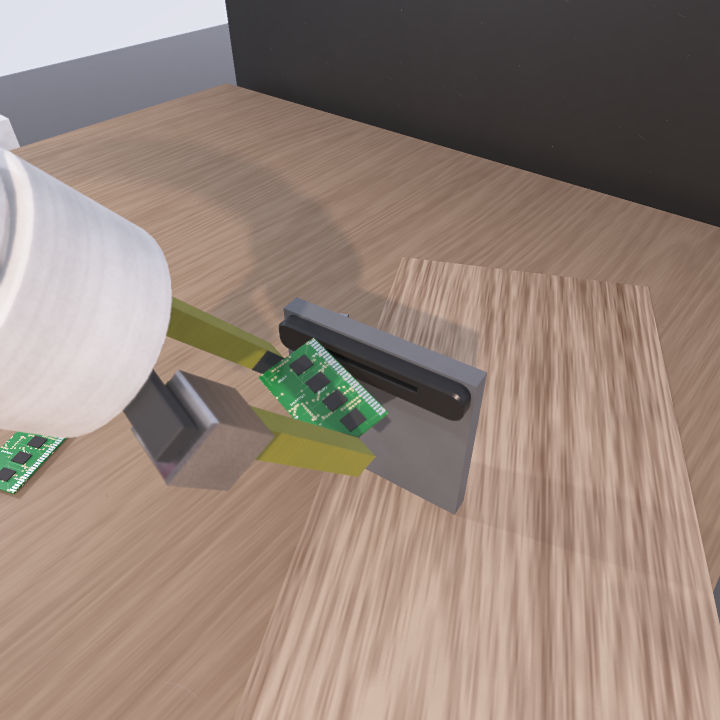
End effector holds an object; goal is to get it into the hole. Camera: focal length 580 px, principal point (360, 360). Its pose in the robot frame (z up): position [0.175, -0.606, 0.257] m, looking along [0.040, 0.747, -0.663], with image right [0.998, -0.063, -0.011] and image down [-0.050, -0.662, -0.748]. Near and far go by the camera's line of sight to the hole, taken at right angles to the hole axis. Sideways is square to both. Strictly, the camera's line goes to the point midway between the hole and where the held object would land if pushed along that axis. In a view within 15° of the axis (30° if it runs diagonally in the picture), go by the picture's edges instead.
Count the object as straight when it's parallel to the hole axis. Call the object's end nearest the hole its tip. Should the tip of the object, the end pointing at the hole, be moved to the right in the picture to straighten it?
No
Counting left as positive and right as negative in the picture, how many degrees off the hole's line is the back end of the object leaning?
9°
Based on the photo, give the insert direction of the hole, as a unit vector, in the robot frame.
[0.60, 0.80, 0.00]
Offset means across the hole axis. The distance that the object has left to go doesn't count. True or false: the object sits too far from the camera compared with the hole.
False
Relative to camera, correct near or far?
Far
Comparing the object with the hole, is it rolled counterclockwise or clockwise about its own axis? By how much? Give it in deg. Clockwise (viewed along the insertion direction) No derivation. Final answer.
Clockwise, 5 degrees
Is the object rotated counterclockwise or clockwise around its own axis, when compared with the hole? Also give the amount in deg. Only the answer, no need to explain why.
Clockwise, 5 degrees
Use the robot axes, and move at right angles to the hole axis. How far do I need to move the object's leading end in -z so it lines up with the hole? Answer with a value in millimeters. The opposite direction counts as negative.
+5.8
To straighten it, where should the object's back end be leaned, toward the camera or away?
It should be leaned toward the camera.
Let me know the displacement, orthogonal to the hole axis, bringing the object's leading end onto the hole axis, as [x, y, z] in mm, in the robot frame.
[0.2, -0.2, -5.8]
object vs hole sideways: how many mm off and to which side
3.3 mm, left
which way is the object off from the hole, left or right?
left
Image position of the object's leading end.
(349, 373)
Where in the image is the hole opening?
(364, 367)
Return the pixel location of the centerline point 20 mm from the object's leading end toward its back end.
(317, 397)
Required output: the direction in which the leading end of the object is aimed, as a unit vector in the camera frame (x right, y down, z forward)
[0.77, -0.57, 0.27]
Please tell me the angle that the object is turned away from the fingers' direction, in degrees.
64 degrees
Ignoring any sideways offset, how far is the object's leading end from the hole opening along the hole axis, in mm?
12.8 mm
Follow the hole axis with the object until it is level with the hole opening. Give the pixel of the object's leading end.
(363, 359)
